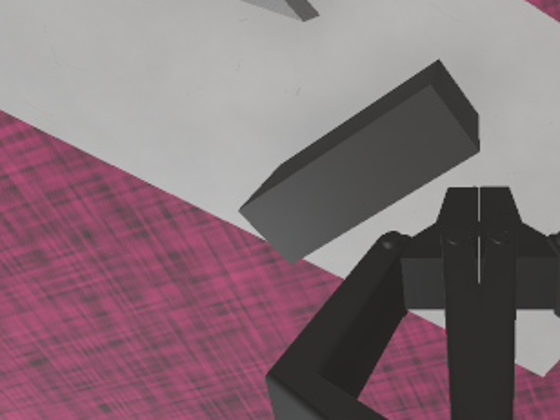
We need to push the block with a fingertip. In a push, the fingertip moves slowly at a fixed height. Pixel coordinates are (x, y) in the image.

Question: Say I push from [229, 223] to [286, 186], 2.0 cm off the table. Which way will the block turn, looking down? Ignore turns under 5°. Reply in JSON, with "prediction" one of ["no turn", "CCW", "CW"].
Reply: {"prediction": "no turn"}
